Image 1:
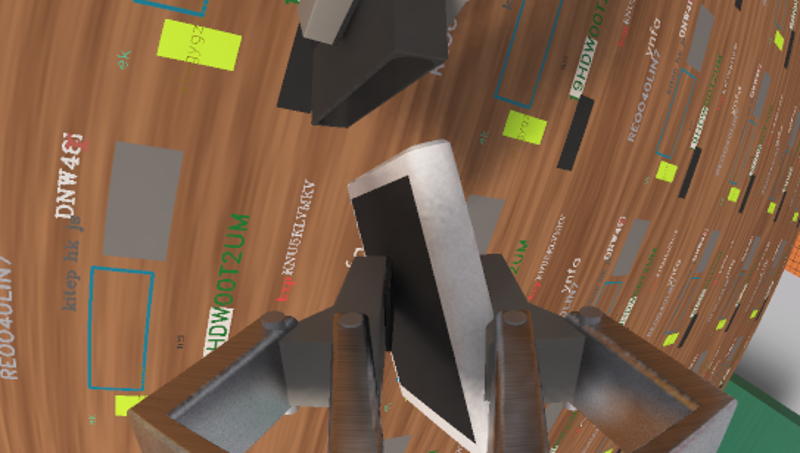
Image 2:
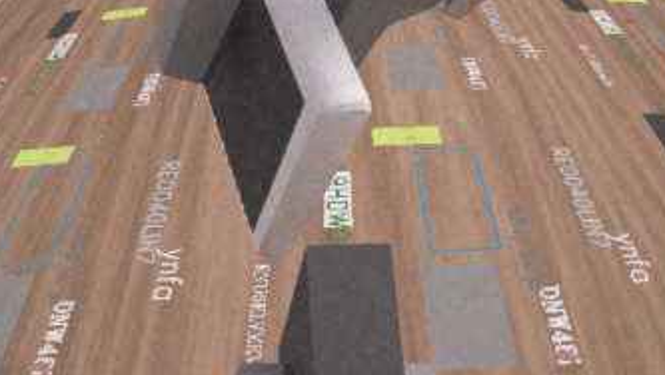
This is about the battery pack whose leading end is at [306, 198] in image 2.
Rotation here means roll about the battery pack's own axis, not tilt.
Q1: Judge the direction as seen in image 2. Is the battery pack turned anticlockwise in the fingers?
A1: yes
